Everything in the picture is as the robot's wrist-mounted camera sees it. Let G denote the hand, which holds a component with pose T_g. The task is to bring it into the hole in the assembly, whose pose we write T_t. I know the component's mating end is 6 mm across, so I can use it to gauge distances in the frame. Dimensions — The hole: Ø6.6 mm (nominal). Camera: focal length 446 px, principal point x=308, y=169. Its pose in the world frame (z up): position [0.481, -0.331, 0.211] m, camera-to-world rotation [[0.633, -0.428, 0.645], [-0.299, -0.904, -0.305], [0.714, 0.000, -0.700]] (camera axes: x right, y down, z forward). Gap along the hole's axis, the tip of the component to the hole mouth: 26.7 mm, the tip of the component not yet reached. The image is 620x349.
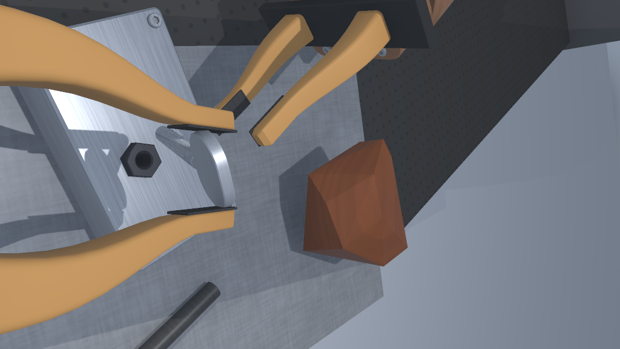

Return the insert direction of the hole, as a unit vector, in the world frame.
[0.00, 0.00, -1.00]
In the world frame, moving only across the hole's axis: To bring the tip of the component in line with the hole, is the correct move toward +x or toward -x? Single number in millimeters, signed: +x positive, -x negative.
1.1
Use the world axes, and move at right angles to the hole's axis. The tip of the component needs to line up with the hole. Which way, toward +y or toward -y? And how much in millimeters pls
10.7 mm -y
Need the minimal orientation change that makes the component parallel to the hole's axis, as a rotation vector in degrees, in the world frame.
[-15, 13, 0]
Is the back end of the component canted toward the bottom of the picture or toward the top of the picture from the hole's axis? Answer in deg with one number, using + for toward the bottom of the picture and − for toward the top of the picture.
19
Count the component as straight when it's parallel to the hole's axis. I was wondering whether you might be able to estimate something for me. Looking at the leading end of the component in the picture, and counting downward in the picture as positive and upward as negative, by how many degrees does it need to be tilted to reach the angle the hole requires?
+19°
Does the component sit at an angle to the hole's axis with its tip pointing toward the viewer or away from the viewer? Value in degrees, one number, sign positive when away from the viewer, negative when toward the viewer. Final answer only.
8
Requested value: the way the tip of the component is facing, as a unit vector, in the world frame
[0.22, 0.26, -0.94]
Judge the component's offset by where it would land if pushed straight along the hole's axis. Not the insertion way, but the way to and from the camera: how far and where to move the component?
4.6 mm farther from the camera
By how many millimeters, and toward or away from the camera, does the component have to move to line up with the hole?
4.6 mm away from the camera.
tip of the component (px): x=163, y=133
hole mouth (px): x=144, y=160
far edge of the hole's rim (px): x=151, y=159
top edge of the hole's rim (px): x=143, y=152
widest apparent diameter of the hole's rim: 16 px
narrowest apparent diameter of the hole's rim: 15 px
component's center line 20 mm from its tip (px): x=185, y=150
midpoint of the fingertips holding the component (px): x=227, y=169
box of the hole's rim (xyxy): [136, 152, 151, 168]
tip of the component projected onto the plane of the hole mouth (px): x=130, y=137
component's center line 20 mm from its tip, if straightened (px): x=192, y=129
